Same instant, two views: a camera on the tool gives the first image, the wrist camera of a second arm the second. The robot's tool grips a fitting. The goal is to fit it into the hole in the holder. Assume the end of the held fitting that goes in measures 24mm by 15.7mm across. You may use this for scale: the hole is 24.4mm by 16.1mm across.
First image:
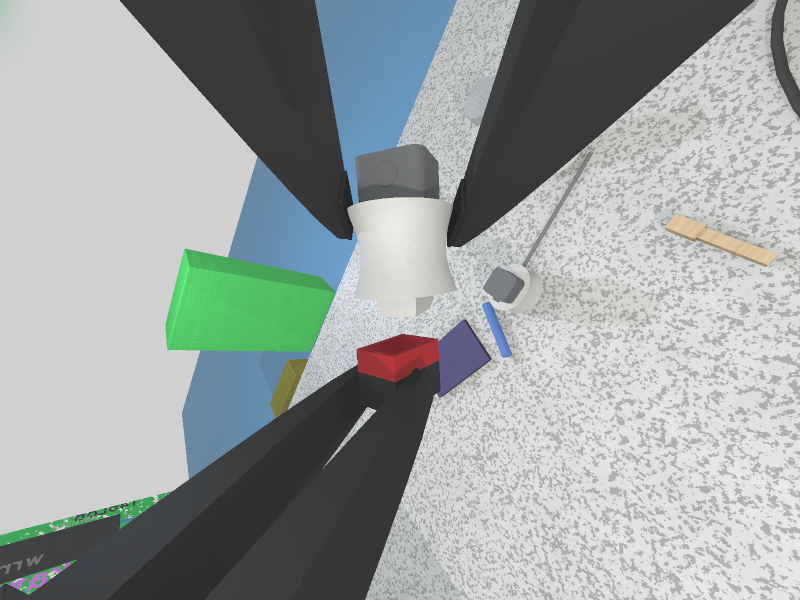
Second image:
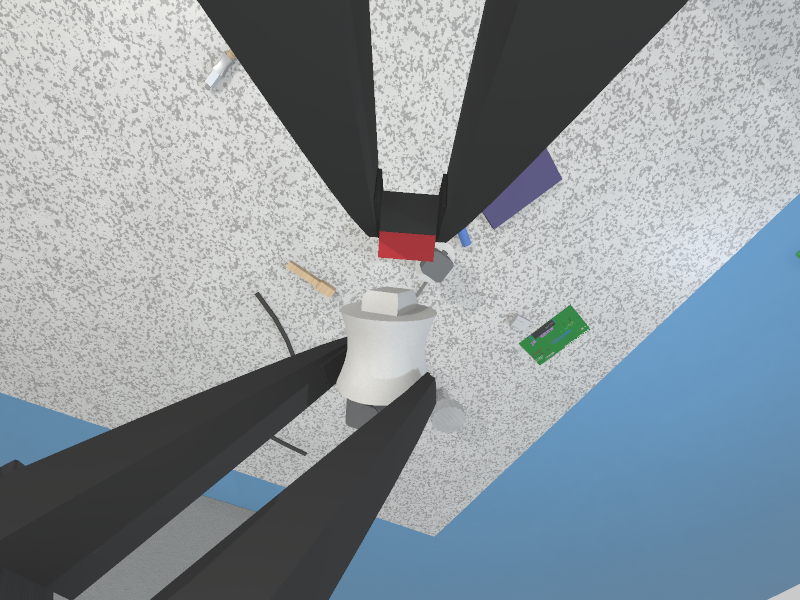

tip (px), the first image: x=407, y=312
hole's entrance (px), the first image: x=398, y=343
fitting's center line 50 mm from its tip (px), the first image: x=399, y=186
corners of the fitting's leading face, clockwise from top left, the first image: x=382, y=317, x=401, y=308, x=430, y=308, x=415, y=317
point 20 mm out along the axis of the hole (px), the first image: x=395, y=297
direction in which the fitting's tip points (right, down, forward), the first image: [0.07, 0.99, 0.12]
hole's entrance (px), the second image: x=405, y=259
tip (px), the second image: x=391, y=289
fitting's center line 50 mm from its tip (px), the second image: x=383, y=398
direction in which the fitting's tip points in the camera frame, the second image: [0.08, -0.99, -0.15]
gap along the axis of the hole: 0.014 m
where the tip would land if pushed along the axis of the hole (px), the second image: x=394, y=258
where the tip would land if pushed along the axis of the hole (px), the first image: x=409, y=344
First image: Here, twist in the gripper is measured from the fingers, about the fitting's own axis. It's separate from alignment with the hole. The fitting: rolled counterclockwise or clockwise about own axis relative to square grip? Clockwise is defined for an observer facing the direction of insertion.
clockwise
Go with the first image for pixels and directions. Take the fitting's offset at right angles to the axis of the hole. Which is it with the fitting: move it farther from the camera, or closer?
Move it farther from the camera, 2 mm.
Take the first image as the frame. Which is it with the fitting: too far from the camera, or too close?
Too close to the camera, 2 mm.
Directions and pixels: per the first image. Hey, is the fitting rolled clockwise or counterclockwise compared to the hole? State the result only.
counterclockwise
